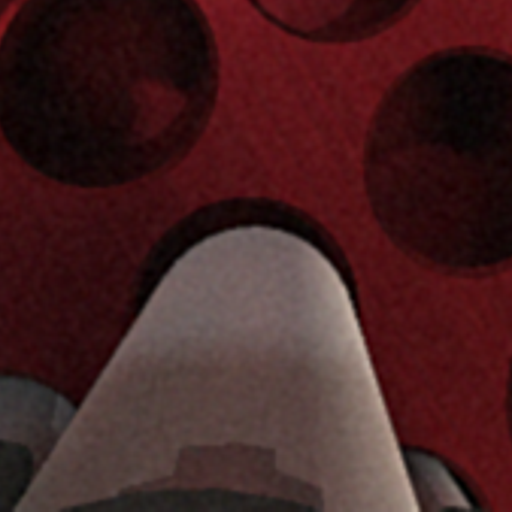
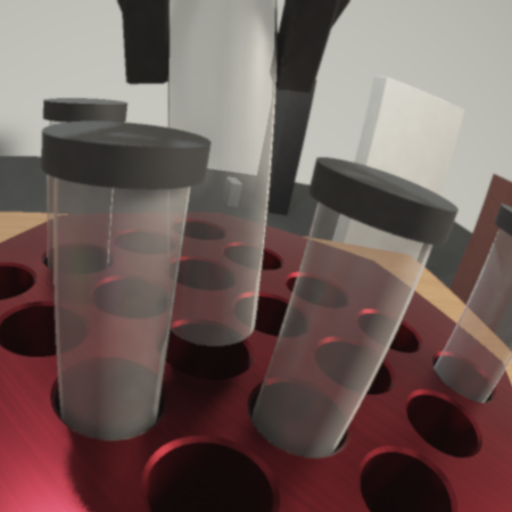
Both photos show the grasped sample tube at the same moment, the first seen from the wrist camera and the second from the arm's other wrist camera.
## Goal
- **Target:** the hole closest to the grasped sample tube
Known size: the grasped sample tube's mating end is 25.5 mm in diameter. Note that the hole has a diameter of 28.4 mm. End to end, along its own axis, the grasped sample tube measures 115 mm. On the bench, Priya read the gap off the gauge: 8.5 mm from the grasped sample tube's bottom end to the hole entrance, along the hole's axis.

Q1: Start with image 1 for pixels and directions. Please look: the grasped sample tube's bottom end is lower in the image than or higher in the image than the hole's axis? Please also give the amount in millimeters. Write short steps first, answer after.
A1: Leading end at (250,338), hole at (243,321)
Gap along the axis ≈ 8.5 mm
Pushed straight in, it lands at (244,321)
Its miss has a component of 0.1 px down in the image
Scale that way ≈ 8.39 px/mm
Offset = 0.1 / 8.39 = 0.0 mm
Answer: 0.0 mm
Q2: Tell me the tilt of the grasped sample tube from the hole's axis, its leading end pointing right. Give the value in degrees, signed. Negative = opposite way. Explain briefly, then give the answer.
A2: Leading end at (250,338)
50 mm back along its center line: (233,465)
If it were straight, that would be at (303,502)
The difference has a component of 69.7 px left
At about 12.56 px/mm, that's 69.7 / 12.56 = 5.5 mm
Its back end leans asin(5.5 / 50) = 6° that way, so its leading end points right
Answer: 6
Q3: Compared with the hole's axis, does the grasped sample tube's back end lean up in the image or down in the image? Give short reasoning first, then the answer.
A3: Leading end at (250,338)
50 mm back along its center line: (233,465)
If it were straight, that would be at (303,502)
The difference has a component of 40.3 px up in the image
At about 13.89 px/mm, that's 40.3 / 13.89 = 2.9 mm
Its back end leans asin(2.9 / 50) = 3° that way, so its leading end points down in the image
Answer: up
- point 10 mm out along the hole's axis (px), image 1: (250,342)
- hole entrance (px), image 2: (205,346)
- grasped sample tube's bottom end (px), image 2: (210,323)
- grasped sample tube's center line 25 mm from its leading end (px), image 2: (215,244)
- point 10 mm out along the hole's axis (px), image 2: (211,319)
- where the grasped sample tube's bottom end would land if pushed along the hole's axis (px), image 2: (206,346)
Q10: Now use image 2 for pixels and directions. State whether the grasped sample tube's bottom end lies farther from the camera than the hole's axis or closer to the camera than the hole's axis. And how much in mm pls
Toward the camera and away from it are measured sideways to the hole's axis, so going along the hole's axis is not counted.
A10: 0.0 mm
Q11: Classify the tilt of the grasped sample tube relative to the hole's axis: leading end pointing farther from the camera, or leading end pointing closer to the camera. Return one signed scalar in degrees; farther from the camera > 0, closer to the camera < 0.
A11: -1
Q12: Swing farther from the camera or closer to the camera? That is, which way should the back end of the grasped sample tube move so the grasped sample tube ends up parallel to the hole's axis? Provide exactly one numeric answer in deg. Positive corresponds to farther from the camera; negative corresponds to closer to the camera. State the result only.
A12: -1
